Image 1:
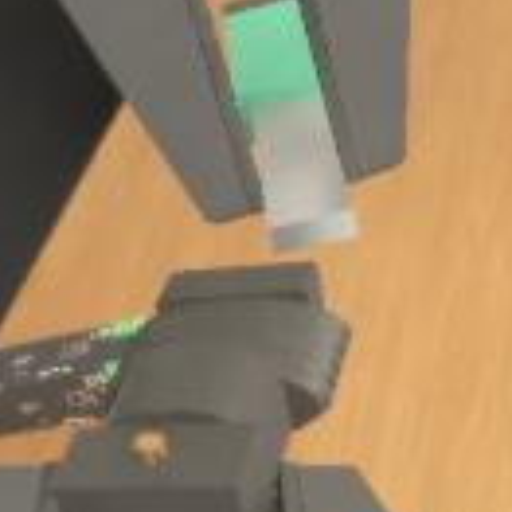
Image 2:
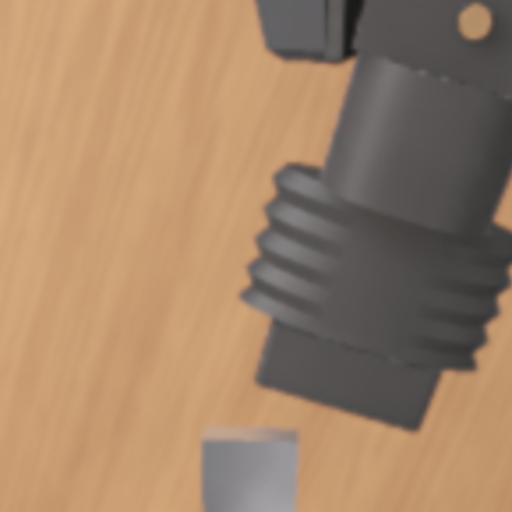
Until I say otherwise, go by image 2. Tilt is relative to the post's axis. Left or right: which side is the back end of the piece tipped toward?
Right
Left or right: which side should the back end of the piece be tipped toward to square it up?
Left
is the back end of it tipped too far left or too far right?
right
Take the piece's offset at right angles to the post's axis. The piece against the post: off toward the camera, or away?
away
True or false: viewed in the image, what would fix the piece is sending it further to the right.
False
